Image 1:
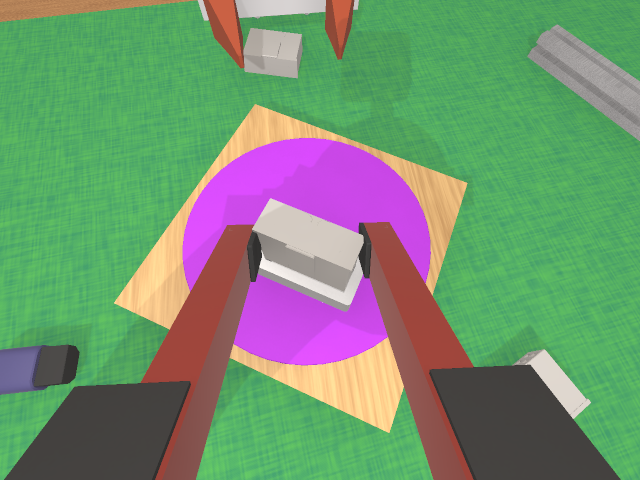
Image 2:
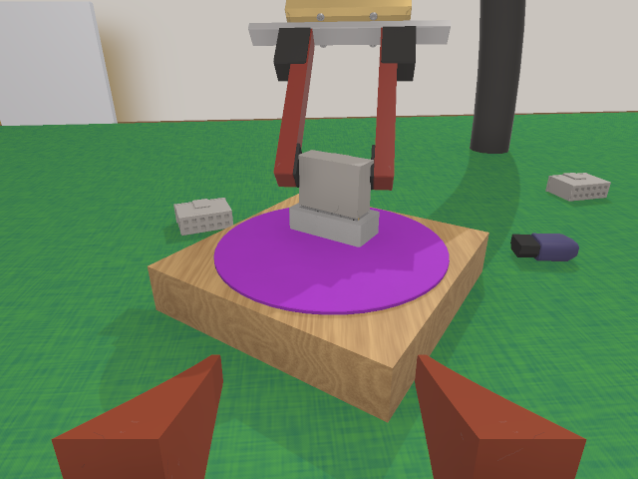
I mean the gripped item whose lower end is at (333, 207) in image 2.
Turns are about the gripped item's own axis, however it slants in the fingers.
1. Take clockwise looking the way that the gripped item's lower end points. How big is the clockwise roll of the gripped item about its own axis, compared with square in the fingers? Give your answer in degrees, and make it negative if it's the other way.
26

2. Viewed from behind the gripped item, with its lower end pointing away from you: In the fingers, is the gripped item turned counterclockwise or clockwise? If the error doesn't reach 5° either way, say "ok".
clockwise

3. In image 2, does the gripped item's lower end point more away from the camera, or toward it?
away
